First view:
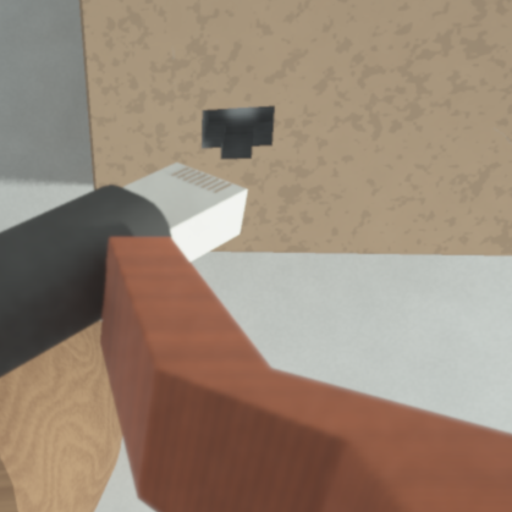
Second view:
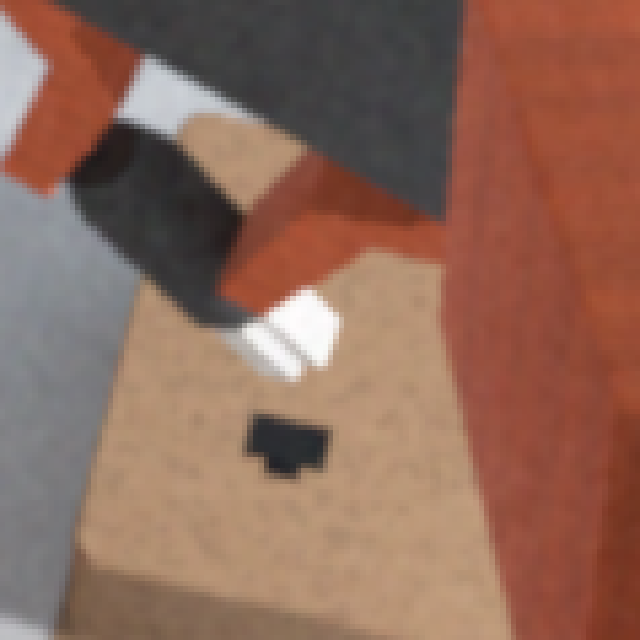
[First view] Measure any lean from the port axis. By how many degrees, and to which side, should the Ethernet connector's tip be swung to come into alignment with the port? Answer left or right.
33 degrees, left
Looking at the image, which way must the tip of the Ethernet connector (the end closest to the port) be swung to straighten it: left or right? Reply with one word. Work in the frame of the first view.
left
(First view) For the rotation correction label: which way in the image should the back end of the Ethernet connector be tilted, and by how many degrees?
Right, 33°
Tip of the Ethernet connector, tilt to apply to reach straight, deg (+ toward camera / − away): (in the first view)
-6°
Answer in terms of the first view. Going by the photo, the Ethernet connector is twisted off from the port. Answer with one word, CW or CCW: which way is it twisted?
CW
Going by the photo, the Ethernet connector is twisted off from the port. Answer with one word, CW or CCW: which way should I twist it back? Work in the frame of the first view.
CCW
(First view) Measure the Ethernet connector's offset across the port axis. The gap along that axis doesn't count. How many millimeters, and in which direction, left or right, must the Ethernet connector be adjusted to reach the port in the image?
2.4 mm, right
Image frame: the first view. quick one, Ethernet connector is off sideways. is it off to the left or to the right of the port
to the left
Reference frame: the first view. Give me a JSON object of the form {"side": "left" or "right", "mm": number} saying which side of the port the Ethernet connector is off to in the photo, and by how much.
{"side": "left", "mm": 2.4}
